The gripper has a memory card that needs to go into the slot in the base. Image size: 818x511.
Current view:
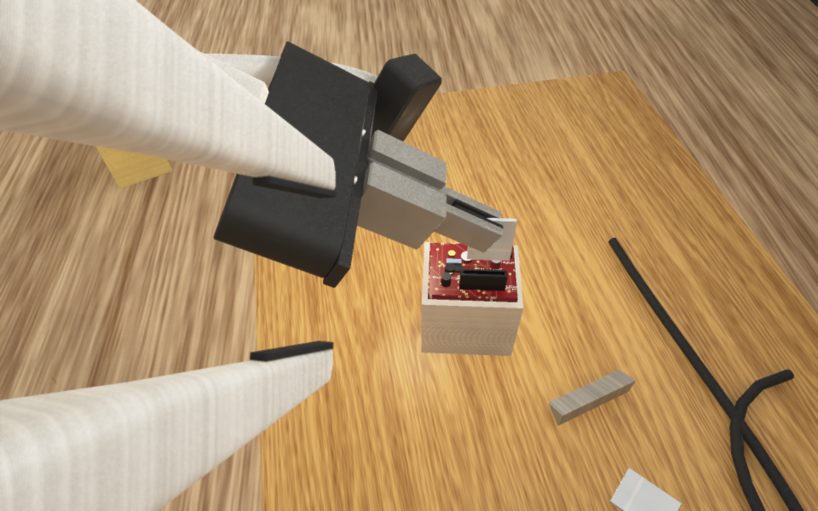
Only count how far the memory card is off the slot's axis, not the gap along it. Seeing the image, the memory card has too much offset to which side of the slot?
The right
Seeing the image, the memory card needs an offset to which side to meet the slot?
The left
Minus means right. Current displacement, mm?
-1.1 mm
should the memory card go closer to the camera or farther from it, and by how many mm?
farther from the camera, 1.6 mm
